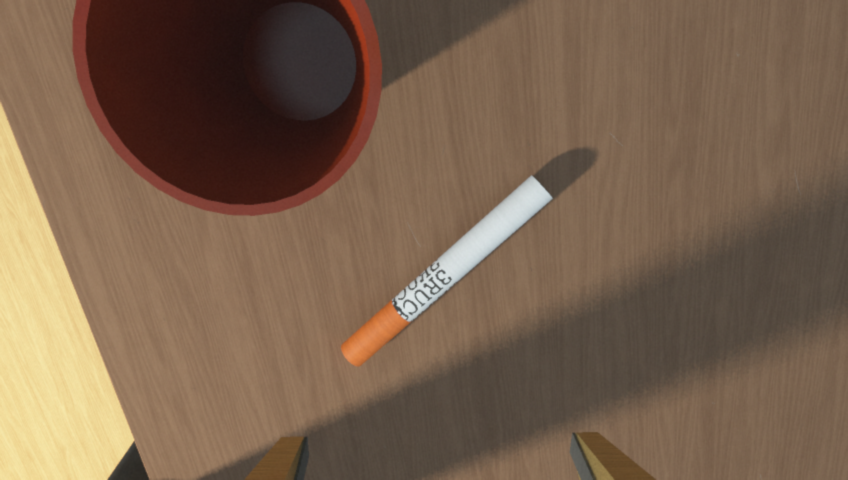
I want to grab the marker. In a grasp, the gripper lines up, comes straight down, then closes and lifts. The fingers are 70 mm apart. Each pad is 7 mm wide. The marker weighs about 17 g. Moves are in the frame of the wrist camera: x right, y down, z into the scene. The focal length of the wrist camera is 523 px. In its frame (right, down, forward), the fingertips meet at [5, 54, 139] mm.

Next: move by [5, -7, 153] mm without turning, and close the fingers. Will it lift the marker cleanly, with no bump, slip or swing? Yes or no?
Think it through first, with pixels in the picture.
Open fingertips: [379, 324] and [503, 323]
Their height above the table: 7 mm
Way in: a finger hits the marker at [378, 337].
Answer: No

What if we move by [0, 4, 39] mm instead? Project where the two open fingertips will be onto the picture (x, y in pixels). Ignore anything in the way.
[334, 411] and [538, 408]

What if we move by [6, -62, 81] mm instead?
[366, 221] and [531, 221]

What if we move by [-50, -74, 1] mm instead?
[122, 165] and [386, 166]

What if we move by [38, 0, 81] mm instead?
[442, 369] and [607, 368]

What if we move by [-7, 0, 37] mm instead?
[313, 402] and [520, 399]

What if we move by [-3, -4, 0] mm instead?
[298, 429] and [560, 425]
